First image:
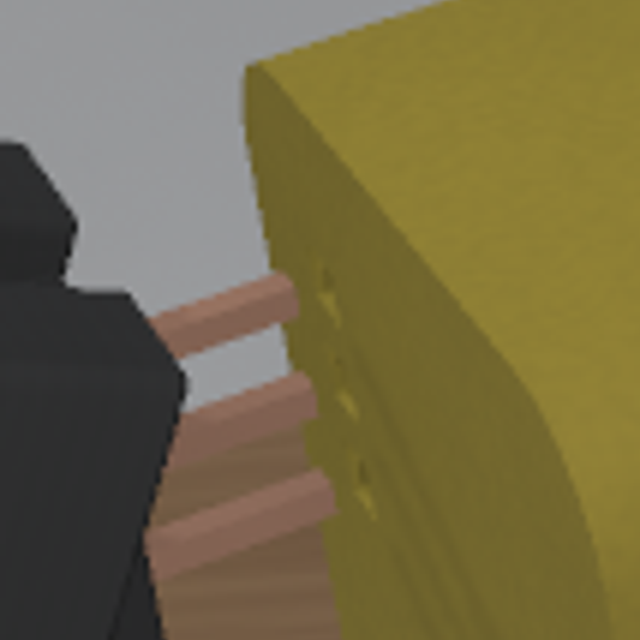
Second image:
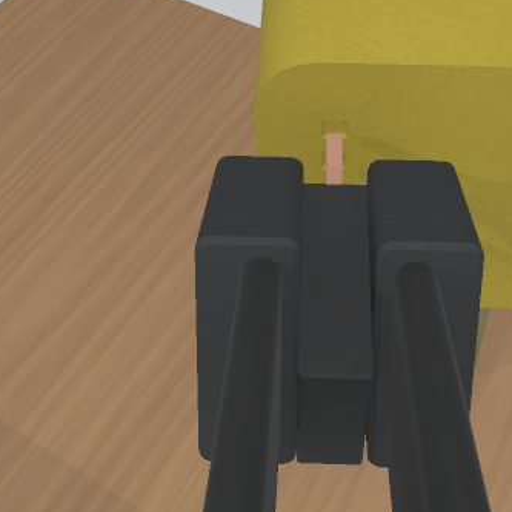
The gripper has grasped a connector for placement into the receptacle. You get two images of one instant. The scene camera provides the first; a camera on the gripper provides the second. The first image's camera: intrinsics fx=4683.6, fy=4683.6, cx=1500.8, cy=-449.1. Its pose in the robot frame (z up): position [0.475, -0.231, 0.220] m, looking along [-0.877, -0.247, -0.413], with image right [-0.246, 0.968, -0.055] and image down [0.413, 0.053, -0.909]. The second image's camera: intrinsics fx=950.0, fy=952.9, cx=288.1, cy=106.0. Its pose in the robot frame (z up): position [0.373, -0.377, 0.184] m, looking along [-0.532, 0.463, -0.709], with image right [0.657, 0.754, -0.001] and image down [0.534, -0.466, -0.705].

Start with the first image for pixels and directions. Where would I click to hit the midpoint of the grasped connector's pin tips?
(310,393)
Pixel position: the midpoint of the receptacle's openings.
(341,382)
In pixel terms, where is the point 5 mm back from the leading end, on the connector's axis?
(197,434)
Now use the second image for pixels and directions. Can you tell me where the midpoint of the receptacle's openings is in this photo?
(333,160)
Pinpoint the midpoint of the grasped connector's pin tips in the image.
(332,170)
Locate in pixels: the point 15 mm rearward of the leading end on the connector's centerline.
(332,287)
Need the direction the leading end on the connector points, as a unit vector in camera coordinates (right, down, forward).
[0.03, -0.71, 0.71]
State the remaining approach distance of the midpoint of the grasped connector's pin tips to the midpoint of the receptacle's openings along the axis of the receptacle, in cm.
0.14 cm
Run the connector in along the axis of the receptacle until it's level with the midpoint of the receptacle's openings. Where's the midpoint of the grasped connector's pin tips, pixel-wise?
(332,160)
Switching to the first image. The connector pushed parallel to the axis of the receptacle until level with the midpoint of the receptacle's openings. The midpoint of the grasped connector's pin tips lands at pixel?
(341,382)
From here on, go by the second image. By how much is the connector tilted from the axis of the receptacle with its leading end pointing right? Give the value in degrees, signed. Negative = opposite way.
0
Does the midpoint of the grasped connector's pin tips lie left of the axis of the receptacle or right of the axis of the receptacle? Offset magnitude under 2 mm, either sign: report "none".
none
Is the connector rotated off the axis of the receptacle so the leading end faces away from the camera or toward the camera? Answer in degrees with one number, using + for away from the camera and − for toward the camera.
0
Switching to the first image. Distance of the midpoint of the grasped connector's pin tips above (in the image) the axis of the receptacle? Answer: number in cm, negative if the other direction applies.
0.01
